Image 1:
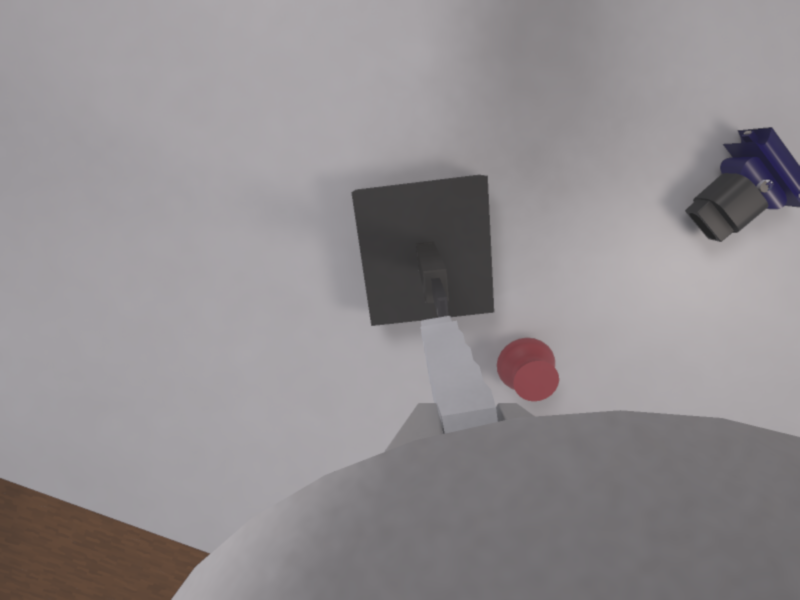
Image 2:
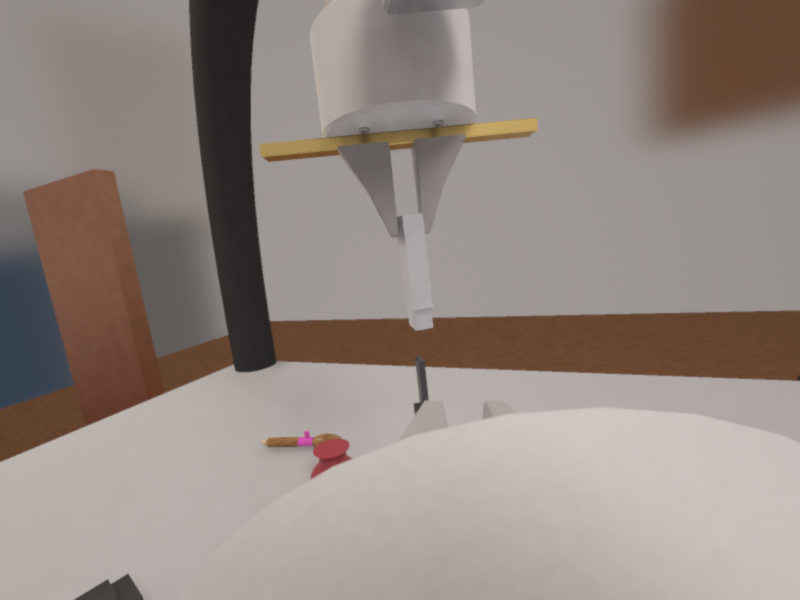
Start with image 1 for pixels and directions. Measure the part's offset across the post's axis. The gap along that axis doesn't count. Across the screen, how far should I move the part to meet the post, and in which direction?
4.0 mm to the right
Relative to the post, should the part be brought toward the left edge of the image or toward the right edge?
It should be brought toward the right edge.
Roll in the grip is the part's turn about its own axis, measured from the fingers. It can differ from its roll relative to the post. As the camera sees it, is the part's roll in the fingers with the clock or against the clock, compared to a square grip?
against the clock
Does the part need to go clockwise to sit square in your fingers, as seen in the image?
Yes
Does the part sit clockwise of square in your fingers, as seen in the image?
No
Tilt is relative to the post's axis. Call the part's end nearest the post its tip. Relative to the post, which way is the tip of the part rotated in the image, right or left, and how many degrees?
Left, 2 degrees
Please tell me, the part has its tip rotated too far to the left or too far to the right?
Too far to the left.
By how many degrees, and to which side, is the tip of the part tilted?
2° to the left
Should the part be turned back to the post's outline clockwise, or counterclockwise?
clockwise
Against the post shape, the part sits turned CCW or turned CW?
CCW
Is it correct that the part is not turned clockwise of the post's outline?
Yes
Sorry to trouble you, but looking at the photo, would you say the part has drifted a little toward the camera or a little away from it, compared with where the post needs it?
away
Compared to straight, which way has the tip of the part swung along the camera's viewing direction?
Away from the camera
